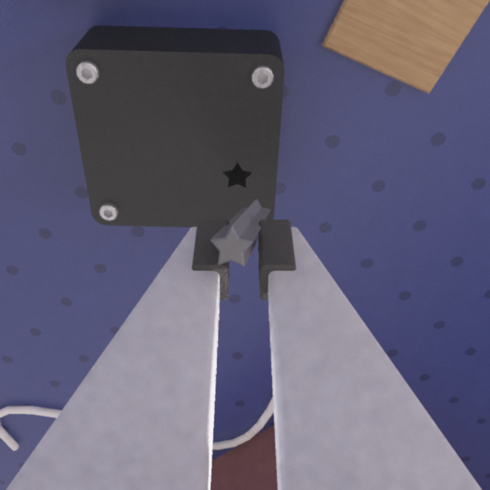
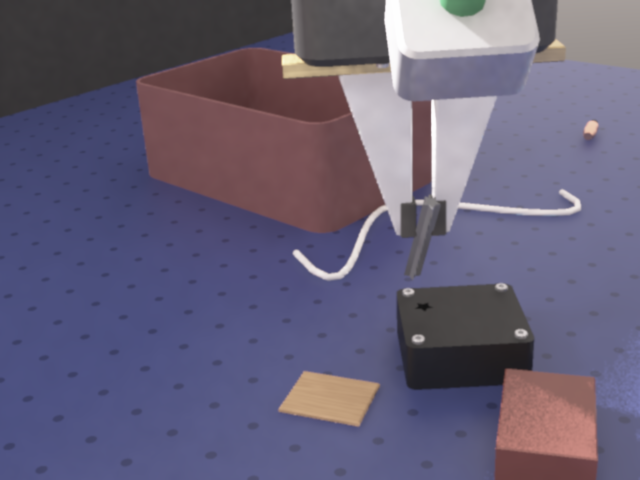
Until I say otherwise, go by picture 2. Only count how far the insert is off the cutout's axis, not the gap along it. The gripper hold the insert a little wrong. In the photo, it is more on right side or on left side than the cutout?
Left side
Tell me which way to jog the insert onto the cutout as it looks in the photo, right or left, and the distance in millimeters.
Right, 5.4 millimeters
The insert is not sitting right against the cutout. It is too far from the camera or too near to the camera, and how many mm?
Too far from the camera, by 0.8 mm.
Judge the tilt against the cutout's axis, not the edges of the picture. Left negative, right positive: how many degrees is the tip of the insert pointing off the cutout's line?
-10°
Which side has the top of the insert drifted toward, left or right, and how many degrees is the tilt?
Right, 10°
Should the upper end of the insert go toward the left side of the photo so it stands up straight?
Yes
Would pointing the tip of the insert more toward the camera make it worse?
No
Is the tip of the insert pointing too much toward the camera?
No
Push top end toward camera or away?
away
